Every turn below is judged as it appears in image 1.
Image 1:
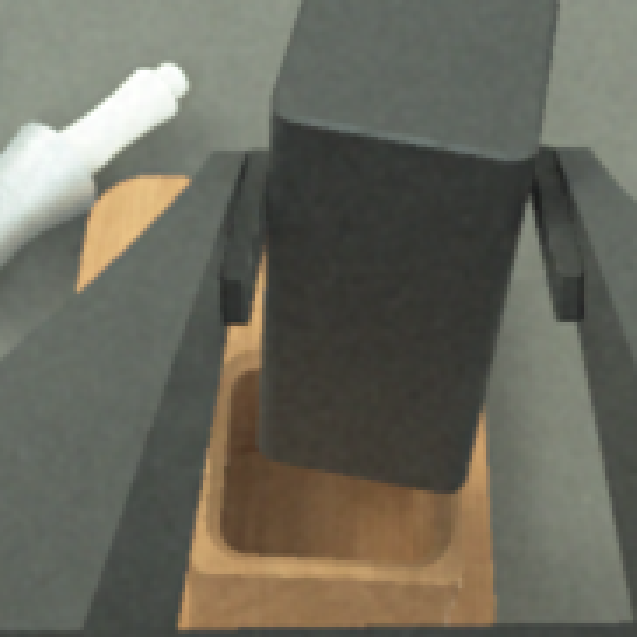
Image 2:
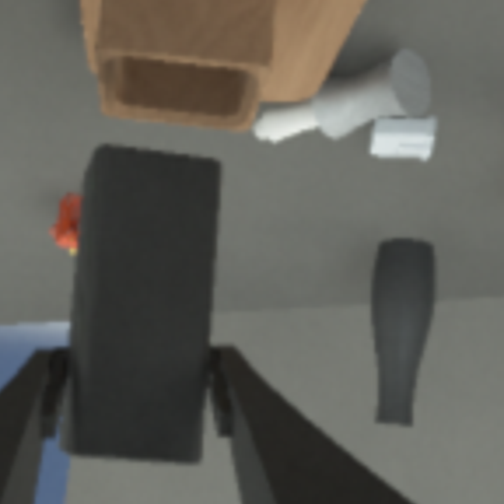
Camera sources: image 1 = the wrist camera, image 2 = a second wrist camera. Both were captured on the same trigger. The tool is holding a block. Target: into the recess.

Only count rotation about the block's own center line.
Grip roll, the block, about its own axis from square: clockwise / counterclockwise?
clockwise
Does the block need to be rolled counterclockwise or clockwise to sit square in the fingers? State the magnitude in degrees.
counterclockwise, 10°
